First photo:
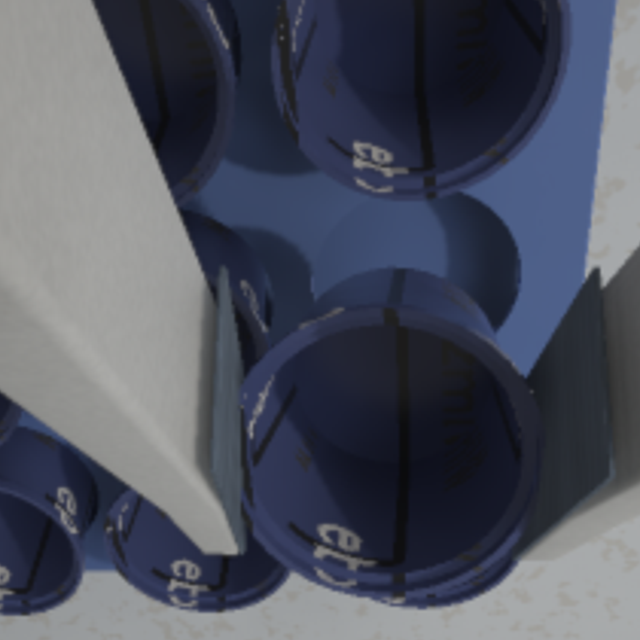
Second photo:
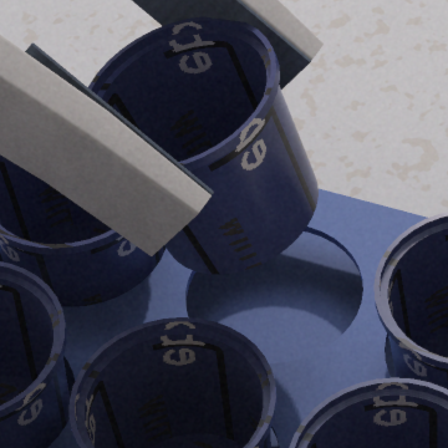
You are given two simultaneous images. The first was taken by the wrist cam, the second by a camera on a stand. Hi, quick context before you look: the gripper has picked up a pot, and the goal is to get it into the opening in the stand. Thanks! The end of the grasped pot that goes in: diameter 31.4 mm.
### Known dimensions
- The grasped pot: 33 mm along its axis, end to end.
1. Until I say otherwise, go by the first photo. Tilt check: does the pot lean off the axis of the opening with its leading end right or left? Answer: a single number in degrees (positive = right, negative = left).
+2.8
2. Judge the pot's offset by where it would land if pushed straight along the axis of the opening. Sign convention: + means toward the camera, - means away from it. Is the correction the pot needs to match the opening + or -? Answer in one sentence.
The correction is -.
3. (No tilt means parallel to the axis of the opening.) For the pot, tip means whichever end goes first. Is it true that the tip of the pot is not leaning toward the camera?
Yes
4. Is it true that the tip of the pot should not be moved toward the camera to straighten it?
No
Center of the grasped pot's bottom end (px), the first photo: [392, 371]
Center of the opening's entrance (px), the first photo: [415, 284]
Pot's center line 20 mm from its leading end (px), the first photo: [385, 422]
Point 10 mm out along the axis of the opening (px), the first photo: [417, 313]
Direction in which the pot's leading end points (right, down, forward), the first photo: [0.18, -0.44, 0.88]
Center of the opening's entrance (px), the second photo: [274, 291]
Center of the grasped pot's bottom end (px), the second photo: [240, 210]
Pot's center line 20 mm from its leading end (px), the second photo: [202, 140]
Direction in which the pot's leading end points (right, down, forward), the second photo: [0.27, 0.64, 0.72]
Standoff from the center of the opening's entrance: 29.9 mm
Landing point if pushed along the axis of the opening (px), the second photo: [255, 306]
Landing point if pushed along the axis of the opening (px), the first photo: [387, 275]
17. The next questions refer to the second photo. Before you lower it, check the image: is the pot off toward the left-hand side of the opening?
Yes
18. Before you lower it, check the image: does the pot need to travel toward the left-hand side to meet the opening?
No
